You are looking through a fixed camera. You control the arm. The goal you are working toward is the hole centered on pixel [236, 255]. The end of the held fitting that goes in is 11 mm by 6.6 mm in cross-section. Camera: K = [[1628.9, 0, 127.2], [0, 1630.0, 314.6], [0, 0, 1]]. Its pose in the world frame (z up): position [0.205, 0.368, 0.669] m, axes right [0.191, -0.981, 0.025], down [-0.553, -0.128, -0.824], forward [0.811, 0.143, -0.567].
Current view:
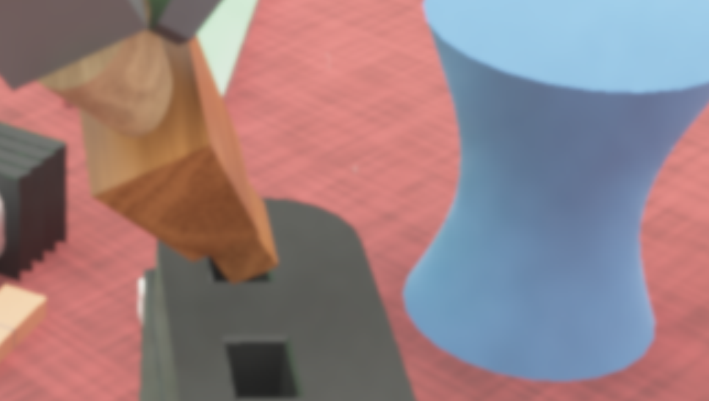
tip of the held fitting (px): (249, 245)
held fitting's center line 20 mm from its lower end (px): (186, 157)
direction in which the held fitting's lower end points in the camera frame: [0.45, 0.51, 0.73]
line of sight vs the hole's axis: 58°
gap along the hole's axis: 8.2 mm
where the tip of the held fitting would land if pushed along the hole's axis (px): (245, 296)
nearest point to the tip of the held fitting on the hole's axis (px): (240, 205)
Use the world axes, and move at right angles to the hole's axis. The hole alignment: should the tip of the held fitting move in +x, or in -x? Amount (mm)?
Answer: 10.0 mm +x
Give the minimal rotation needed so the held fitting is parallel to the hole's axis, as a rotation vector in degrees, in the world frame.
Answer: [24, 24, 0]
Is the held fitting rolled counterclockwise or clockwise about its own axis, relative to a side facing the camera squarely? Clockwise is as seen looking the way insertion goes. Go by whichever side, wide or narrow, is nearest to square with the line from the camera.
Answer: clockwise
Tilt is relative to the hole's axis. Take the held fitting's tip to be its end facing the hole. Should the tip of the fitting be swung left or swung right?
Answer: It should be swung left.
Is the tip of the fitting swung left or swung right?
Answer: It's swung right.
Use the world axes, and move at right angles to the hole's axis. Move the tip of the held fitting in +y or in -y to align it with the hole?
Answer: +y
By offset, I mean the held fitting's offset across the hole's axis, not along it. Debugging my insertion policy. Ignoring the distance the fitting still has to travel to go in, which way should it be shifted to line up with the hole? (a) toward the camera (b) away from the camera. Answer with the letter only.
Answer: b
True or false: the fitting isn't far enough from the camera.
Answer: True
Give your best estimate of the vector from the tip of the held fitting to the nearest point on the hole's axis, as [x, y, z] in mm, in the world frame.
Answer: [10.0, 2.6, 0.0]
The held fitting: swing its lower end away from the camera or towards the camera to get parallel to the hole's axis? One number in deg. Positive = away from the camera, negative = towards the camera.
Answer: -23
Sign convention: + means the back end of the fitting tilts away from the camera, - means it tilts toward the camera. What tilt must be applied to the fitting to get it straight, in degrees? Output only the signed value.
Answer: +23
